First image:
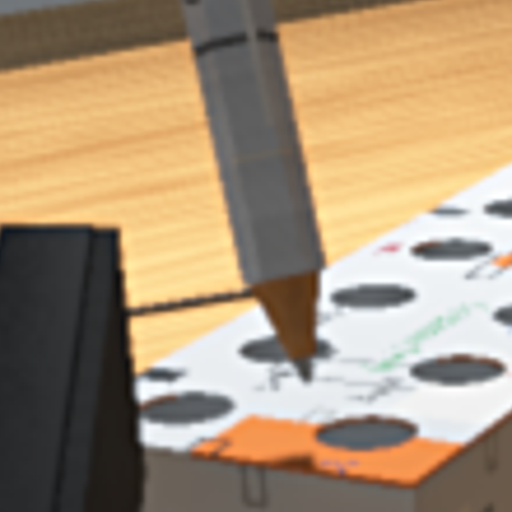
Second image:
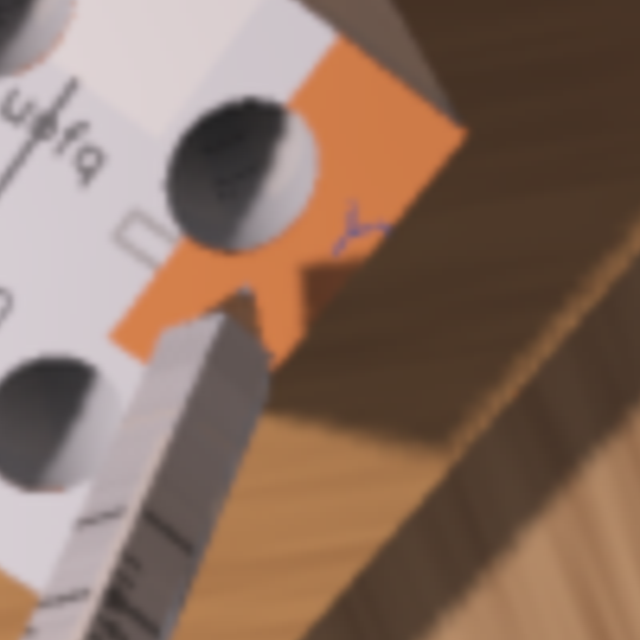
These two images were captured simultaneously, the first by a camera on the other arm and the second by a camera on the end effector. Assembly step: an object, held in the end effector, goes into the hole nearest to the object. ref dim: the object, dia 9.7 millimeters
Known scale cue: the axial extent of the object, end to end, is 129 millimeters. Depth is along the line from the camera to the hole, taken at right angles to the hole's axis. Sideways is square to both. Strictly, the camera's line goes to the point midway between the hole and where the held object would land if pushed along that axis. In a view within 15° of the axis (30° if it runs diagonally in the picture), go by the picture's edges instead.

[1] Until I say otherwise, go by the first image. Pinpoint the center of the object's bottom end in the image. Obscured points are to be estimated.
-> (308, 384)
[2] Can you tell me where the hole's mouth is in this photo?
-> (366, 432)
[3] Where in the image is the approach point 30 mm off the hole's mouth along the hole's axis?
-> (354, 171)
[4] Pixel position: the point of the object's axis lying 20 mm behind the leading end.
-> (270, 207)
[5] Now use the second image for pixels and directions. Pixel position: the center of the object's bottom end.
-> (247, 291)
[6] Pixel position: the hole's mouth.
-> (241, 177)
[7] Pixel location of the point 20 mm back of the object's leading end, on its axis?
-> (188, 429)
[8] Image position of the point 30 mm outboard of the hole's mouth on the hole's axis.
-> (302, 335)
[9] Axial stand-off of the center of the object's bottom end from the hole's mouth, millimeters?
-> 6.4 mm
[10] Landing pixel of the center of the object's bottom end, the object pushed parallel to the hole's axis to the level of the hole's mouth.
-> (235, 259)
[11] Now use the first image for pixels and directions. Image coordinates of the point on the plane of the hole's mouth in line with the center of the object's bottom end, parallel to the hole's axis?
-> (310, 438)
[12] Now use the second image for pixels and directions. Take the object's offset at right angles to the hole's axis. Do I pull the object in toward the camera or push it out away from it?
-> Pull it in toward the camera, 5.8 mm.
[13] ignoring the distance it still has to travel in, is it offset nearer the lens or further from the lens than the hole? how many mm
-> further from the lens, 5.8 mm
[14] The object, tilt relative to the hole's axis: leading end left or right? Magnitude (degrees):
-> 21° right
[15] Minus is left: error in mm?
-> -2.5 mm
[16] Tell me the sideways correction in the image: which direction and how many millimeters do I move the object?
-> Right, 2.5 mm
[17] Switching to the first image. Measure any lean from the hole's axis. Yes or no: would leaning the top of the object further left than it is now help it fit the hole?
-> no
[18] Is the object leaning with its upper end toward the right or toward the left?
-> Its upper end is leaning toward the left.
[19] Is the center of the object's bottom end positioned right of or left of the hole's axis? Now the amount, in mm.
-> 6.2 mm left
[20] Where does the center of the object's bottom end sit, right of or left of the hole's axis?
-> left
